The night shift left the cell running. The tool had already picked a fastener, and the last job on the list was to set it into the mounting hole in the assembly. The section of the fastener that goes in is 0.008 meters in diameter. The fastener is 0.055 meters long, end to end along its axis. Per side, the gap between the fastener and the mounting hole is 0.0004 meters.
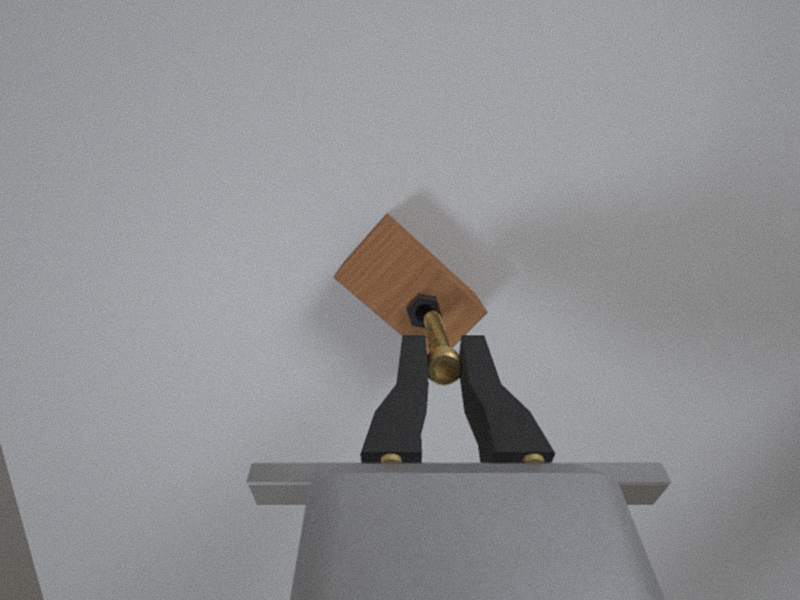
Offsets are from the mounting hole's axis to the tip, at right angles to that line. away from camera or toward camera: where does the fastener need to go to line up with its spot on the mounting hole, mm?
toward camera, 2.3 mm
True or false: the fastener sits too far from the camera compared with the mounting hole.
True
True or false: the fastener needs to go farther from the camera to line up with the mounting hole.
False
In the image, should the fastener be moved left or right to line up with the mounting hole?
Left
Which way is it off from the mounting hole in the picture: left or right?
Right
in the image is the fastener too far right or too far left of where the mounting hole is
too far right
